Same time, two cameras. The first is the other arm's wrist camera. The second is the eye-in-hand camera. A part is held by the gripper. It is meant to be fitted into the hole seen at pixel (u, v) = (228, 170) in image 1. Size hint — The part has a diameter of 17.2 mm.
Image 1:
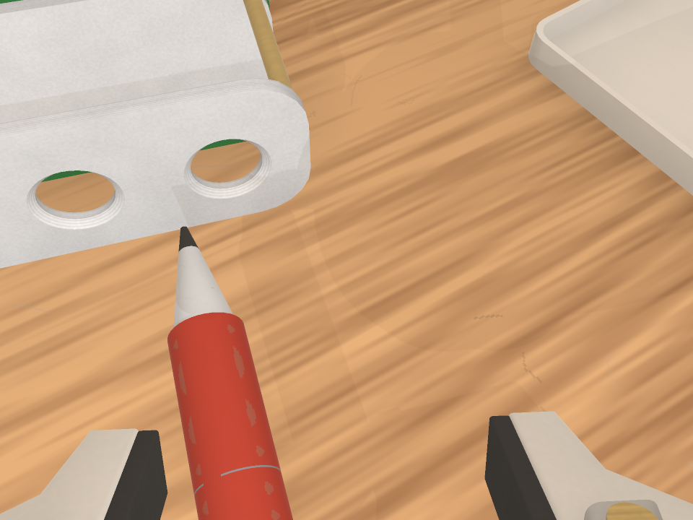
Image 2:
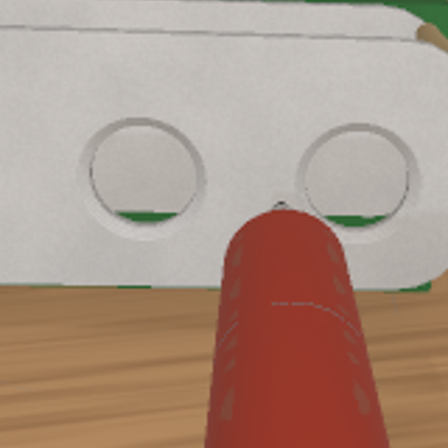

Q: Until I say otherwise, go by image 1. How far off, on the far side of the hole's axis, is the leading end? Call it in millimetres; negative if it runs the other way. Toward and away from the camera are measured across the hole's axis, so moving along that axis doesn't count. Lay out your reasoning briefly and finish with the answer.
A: Image 1: leading end at (184, 228), hole at (228, 170)
Image 2: leading end at (281, 206), hole at (358, 185)
Let g be the gap along the axis, d the offset away from image 1's camera, and s the offset to the right in image 1
s ≈ -14.3 mm
In image 1 it looks 11.6 mm out along the axis: 0.76 g + 0.65 d + 0.03 s = 11.6
In image 2 it looks 0.5 mm out along the axis: 0.3 g + 0.91 d + 0.27 s = 0.5
Solving: g = 16.3 mm, d = -0.6 mm
Final answer: -0.6
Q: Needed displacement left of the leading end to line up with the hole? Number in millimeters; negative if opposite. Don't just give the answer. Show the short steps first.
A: Leading end at (184, 228), hole at (228, 170)
Gap along the axis ≈ 16.7 mm
Pushed straight in, it lands at (174, 178)
Its miss has a component of 54.6 px left
Scale that way ≈ 3.83 px/mm
Offset = 54.6 / 3.83 = 14.3 mm
Final answer: -14.3
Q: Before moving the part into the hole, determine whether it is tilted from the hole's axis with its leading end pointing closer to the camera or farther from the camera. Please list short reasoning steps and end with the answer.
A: If it were straight, the part would be seen about 53° from end-on
It's seen about 51° from end-on
Its tail end leans 53 - 51 = 2° closer to the camera, so its leading end points farther from the camera
Final answer: farther
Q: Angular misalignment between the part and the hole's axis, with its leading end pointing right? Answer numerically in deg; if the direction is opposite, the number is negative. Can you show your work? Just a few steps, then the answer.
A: Leading end at (184, 228)
50 mm back along its center line: (222, 409)
If it were straight, that would be at (219, 414)
The difference has a component of 4.2 px right
At about 4.87 px/mm, that's 4.2 / 4.87 = 0.9 mm
Its tail end leans asin(0.9 / 50) = 1° that way, so its leading end points left
Final answer: -1
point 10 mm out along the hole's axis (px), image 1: (235, 198)
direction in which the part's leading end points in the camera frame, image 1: [-0.29, -0.79, 0.54]
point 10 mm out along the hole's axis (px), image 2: (361, 202)
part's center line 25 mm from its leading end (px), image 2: (284, 253)
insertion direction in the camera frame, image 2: [-0.05, -0.38, 0.92]
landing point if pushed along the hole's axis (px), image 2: (281, 177)
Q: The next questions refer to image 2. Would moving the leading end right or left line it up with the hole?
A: right
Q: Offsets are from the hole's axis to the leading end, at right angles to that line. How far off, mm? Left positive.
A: 13.9 mm
